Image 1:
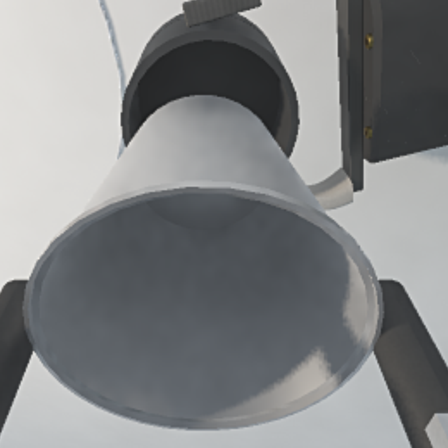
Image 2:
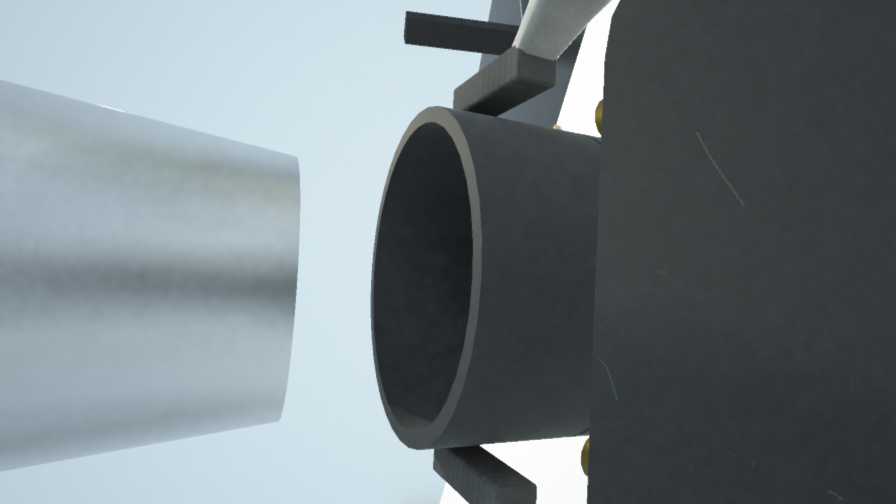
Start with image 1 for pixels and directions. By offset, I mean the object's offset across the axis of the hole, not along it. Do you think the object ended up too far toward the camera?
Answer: No

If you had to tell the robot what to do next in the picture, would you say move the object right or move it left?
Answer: I'd say move it right.
